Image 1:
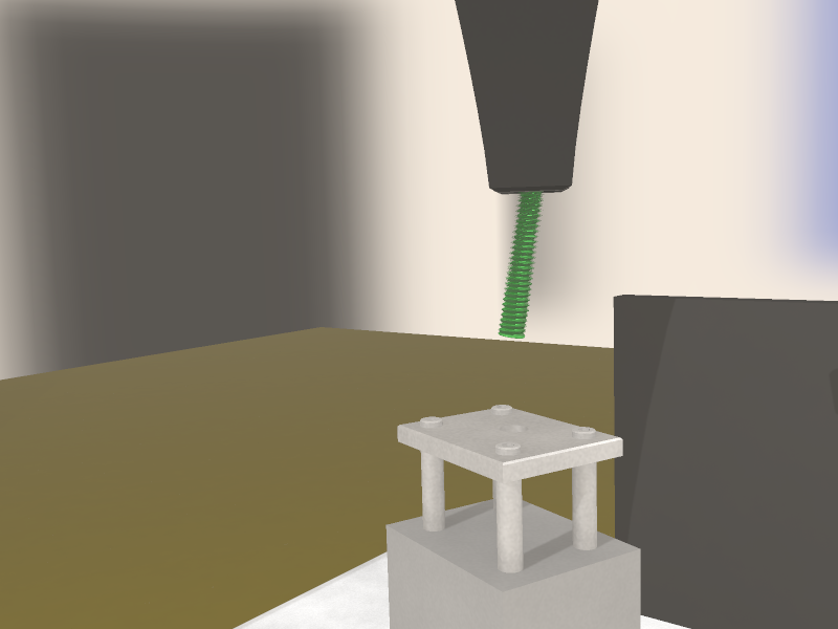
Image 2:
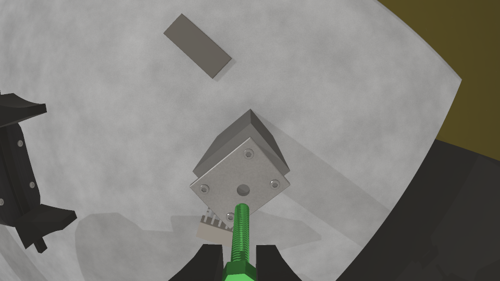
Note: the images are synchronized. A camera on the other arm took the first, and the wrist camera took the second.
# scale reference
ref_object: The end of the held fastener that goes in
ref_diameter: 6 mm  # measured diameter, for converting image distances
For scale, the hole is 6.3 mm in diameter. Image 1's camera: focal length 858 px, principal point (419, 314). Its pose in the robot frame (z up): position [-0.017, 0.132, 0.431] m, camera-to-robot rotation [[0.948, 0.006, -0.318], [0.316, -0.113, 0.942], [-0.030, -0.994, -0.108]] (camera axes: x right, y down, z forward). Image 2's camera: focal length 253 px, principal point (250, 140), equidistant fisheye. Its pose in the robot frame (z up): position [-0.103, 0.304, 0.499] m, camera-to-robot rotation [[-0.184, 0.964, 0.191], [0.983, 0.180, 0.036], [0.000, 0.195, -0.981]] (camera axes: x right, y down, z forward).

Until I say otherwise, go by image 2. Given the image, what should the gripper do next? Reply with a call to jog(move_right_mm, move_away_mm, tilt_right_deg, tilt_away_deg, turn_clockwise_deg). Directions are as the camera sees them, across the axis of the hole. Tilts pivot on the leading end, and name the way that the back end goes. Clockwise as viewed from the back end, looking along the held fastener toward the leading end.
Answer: jog(0.0, 0.1, -1, -9, 0)
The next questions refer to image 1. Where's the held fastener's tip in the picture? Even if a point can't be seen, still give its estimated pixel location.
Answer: (511, 336)
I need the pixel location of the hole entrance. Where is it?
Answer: (513, 428)
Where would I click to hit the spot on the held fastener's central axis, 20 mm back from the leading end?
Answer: (524, 242)
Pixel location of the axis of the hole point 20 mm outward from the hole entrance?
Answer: (511, 336)
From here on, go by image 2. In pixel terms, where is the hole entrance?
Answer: (243, 190)
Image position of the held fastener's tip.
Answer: (242, 208)
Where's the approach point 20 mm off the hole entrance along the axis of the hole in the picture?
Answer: (242, 208)
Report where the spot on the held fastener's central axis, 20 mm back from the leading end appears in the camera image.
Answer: (240, 242)
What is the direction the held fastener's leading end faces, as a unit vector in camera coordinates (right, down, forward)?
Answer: [0.00, -0.34, 0.94]
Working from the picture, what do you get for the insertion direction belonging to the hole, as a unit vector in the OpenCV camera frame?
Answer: [0.00, -0.19, 0.98]
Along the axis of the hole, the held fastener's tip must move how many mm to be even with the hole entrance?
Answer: 20.1 mm
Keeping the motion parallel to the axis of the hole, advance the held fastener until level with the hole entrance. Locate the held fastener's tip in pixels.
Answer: (243, 190)
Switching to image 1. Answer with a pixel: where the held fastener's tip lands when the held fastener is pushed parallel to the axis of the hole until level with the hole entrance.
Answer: (513, 428)
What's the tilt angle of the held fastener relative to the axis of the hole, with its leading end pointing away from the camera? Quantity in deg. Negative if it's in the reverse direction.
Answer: 0
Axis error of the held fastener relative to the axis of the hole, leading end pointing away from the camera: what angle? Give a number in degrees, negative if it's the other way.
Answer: 0
